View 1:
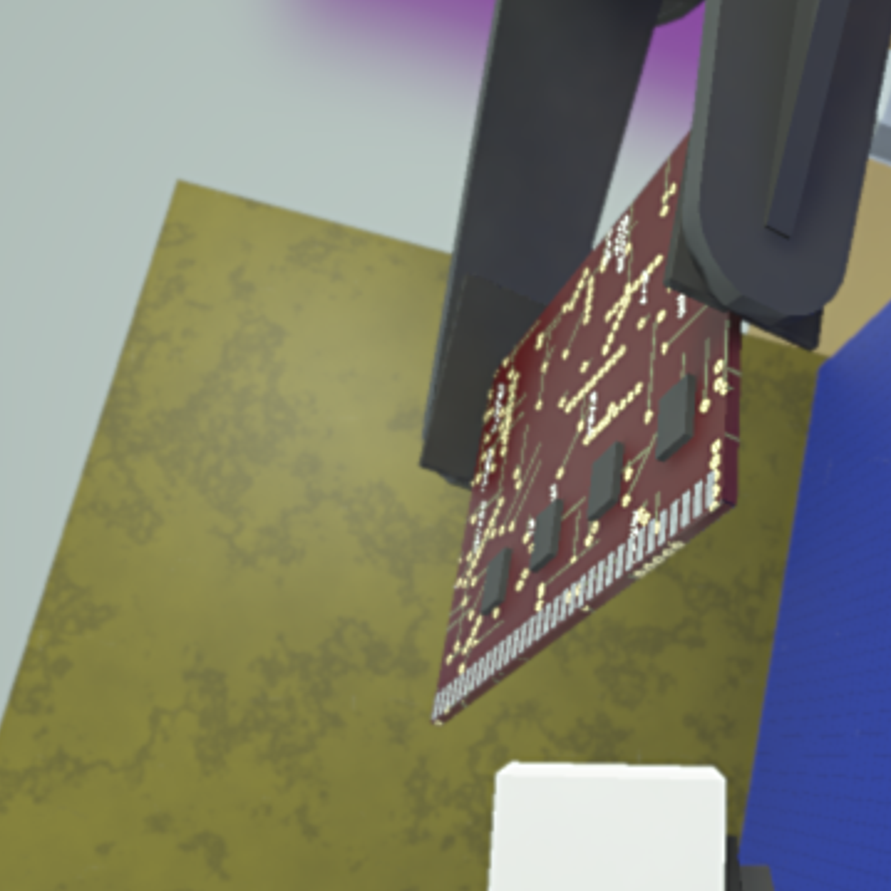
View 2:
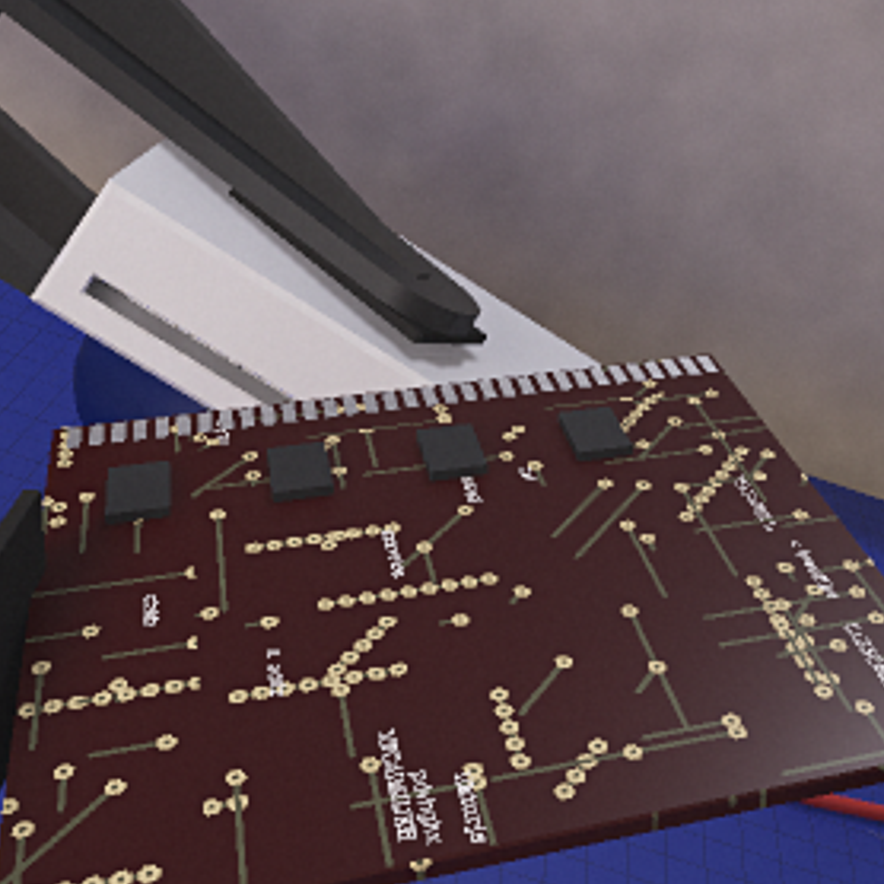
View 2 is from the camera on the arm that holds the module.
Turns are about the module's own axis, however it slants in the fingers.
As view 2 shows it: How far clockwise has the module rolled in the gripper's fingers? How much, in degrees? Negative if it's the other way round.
0
